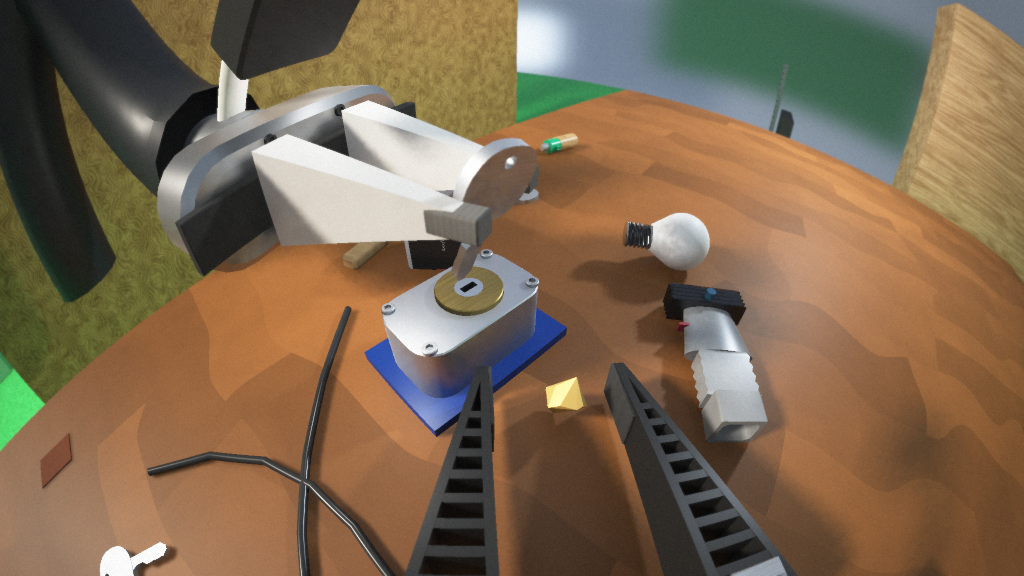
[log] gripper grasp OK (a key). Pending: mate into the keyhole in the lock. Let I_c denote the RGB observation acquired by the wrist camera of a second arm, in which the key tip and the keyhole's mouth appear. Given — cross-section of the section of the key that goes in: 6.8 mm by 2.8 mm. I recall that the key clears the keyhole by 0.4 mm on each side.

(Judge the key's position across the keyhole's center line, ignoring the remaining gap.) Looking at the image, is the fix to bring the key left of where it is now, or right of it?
The fix is to bring it right.
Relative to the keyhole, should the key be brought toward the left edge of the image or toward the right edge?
It should be brought toward the right edge.
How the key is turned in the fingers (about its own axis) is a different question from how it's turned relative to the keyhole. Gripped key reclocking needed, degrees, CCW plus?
+20°
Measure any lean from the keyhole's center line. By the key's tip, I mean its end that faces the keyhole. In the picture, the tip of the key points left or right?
left
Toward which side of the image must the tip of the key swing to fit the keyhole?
Right
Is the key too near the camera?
Yes
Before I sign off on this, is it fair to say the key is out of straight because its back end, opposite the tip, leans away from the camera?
No
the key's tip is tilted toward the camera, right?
no
